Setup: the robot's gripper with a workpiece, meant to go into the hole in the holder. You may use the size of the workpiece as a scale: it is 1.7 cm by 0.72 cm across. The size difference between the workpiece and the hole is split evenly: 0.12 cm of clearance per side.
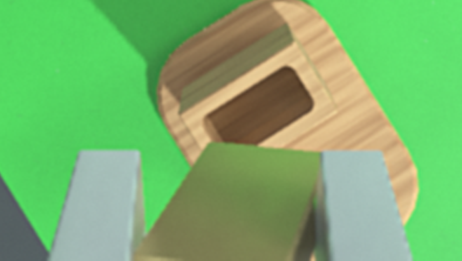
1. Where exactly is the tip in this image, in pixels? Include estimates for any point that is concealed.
(269,170)
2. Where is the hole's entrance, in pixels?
(258,113)
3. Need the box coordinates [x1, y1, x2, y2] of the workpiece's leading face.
[213, 145, 326, 195]
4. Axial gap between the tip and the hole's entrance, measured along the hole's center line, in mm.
Unclear from nearly end-on: roughly 40 to 60 mm. A look from the side would help.
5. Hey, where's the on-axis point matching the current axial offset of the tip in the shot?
(267,193)
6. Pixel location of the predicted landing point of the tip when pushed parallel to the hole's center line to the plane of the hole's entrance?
(259,95)
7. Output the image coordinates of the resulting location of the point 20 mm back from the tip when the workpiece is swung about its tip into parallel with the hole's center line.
(275,222)
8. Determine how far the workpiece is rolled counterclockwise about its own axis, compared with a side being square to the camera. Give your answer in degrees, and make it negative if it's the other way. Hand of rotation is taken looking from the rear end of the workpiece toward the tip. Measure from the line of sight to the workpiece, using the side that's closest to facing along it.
25
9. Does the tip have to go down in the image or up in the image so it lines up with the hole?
down
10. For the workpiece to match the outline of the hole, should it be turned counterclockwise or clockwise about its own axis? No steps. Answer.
counterclockwise
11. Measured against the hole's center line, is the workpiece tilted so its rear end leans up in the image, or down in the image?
down
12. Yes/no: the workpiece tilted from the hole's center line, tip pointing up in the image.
yes
